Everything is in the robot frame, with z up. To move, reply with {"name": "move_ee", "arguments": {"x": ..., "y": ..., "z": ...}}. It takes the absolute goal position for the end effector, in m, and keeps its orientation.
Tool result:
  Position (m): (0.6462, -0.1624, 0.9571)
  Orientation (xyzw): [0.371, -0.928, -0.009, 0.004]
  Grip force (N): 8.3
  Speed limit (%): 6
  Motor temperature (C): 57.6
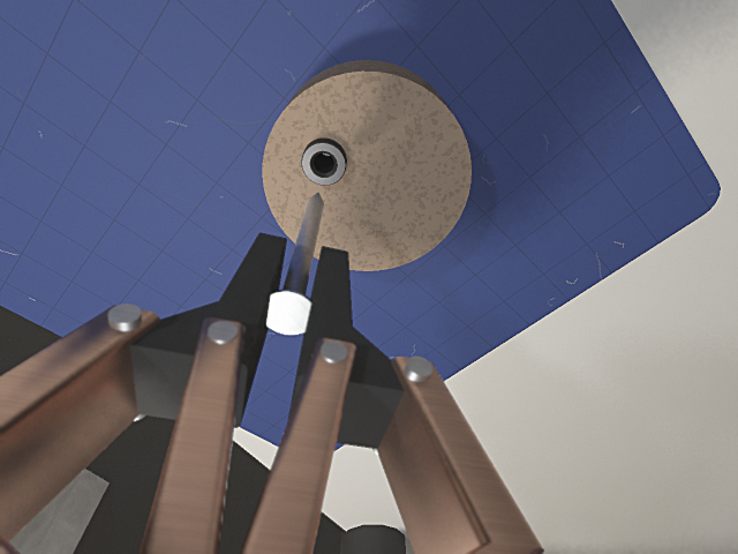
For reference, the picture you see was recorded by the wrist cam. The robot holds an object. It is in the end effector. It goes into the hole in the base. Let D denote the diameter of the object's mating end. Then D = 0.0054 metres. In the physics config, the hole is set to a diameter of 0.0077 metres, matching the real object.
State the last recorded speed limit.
6%
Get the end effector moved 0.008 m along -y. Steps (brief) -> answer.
Now at (0.6462, -0.1624, 0.9571)
Move by (0.0000, -0.0080, 0.0000)
x: 0.6462 + 0.0000 = 0.6462
y: -0.1624 - 0.0080 = -0.1704
z: 0.9571 + 0.0000 = 0.9571
Final answer: {"name": "move_ee", "arguments": {"x": 0.6462, "y": -0.1704, "z": 0.9571}}
